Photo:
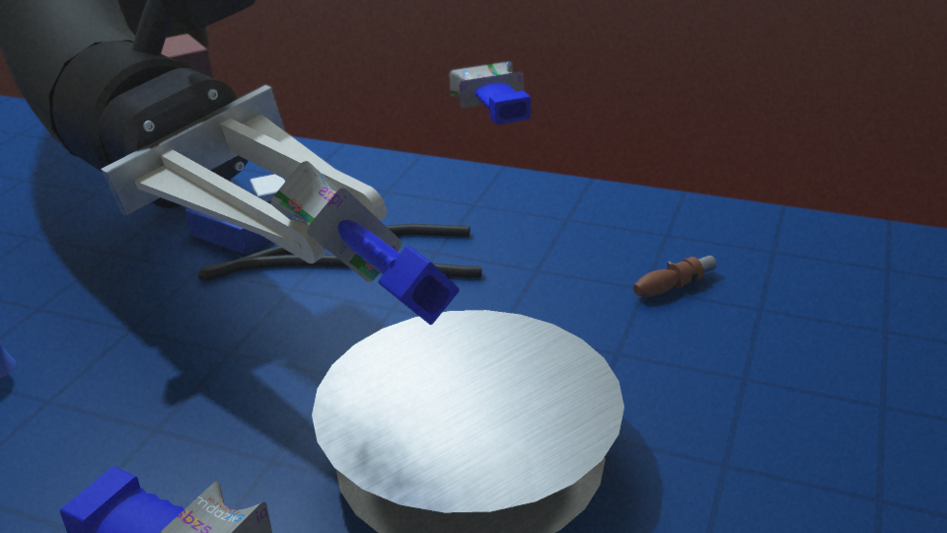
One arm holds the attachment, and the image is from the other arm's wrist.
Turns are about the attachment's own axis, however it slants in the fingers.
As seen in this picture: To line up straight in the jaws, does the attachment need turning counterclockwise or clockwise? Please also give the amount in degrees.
28° clockwise
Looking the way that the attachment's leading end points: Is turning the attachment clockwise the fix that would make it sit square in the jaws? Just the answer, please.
No
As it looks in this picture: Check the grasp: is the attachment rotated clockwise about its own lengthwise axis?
No
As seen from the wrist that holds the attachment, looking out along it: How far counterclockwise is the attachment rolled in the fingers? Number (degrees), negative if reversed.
-28
